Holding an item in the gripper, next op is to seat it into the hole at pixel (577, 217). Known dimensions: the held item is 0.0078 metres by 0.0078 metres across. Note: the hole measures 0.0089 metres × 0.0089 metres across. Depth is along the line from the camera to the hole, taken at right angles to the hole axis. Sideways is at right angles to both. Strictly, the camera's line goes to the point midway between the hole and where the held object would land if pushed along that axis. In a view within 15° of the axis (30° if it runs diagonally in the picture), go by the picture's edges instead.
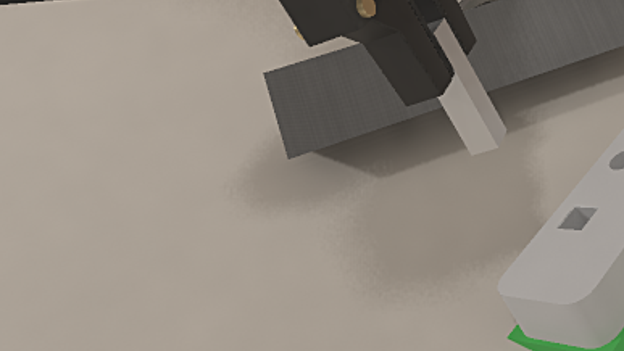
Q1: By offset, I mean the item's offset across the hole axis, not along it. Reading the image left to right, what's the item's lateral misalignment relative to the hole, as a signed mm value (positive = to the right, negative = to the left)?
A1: -10.7 mm
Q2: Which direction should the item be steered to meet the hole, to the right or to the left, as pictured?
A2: It should be steered to the right.
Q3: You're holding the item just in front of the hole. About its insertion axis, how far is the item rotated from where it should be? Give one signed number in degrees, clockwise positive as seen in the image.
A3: -24°
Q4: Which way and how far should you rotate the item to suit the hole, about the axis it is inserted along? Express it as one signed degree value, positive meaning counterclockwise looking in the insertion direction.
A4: -24°
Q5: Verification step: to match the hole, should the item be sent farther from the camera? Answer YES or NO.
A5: YES
